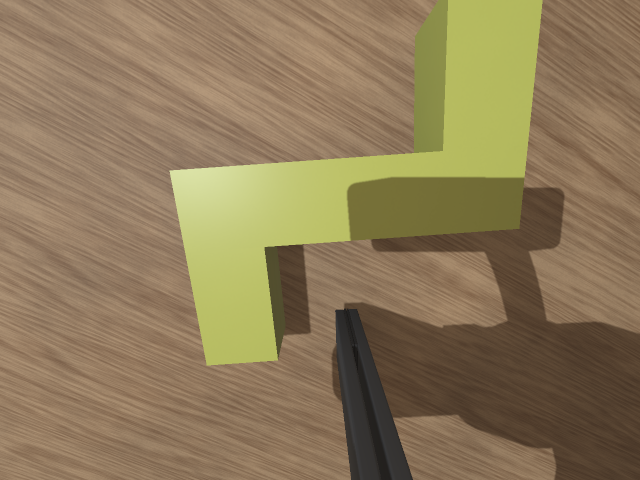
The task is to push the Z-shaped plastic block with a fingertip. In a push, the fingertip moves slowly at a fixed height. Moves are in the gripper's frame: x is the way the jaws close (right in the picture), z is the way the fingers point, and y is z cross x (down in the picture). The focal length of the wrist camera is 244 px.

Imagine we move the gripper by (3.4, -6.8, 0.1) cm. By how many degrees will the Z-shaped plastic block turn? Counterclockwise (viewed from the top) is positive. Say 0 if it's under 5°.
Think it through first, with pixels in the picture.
The push goes from (346, 333) to (435, 161).
In the picture, it goes mostly up.
The center of mass is at (346, 199).
The push's line passes right of the center of mass.
Pushing up, right of the center of mass, turns it counterclockwise.
Answer: 22
